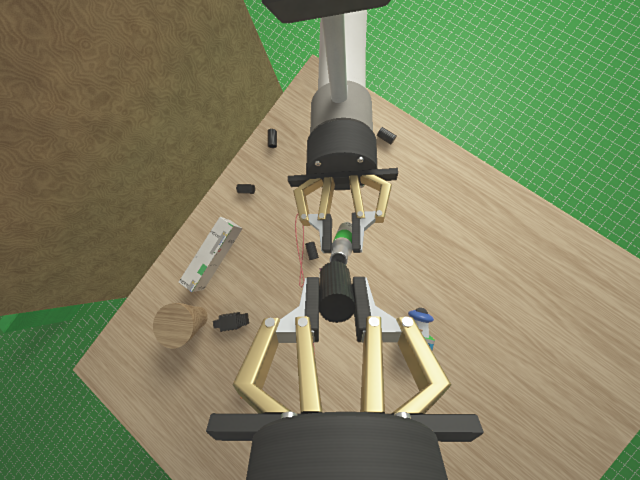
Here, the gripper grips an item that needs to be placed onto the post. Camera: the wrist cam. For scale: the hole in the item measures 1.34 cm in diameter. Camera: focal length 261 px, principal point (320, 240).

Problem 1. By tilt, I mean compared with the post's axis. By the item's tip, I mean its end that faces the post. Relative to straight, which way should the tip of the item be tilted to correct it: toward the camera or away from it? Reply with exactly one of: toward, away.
away
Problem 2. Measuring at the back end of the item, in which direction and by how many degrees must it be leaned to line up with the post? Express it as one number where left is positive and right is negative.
+10°
